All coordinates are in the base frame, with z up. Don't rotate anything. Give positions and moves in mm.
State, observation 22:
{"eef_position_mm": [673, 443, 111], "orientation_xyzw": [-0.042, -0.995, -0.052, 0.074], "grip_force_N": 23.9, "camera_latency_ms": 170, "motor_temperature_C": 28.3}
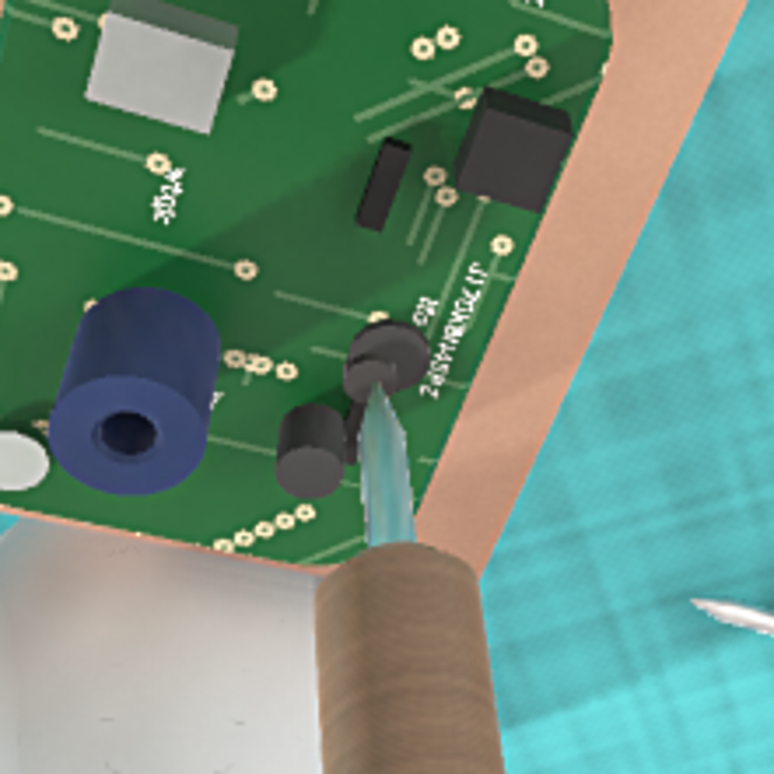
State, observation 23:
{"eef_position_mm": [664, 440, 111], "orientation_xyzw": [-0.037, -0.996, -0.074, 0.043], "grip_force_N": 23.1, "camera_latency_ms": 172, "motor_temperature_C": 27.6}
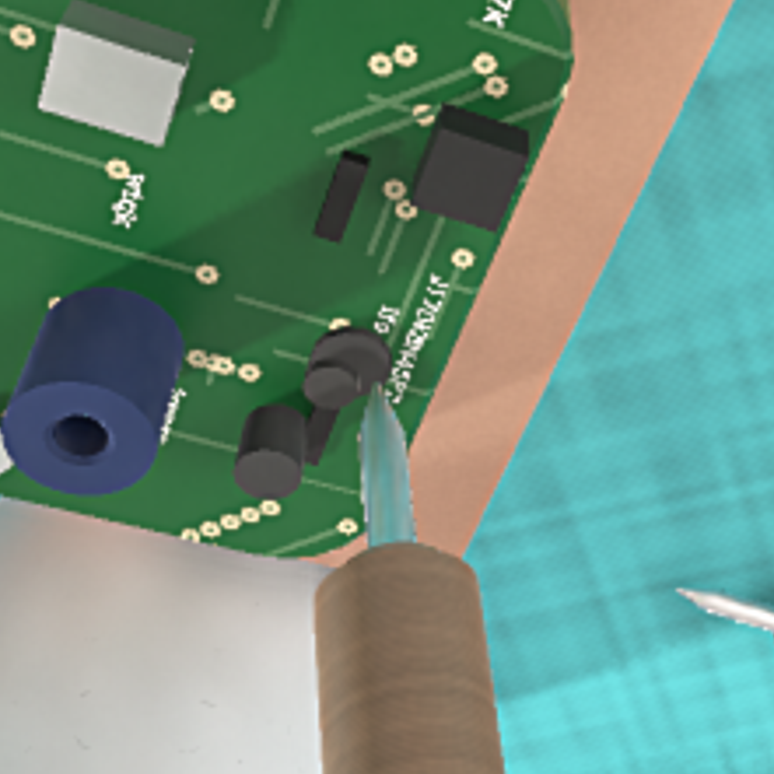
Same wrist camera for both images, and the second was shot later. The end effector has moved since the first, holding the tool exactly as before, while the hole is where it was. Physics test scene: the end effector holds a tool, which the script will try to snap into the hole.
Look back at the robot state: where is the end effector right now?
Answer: [664, 440, 111]
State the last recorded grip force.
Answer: 23.1 N
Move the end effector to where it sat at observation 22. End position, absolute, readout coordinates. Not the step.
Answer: [673, 443, 111]
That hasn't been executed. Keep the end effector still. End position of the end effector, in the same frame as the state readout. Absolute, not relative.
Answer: [664, 440, 111]
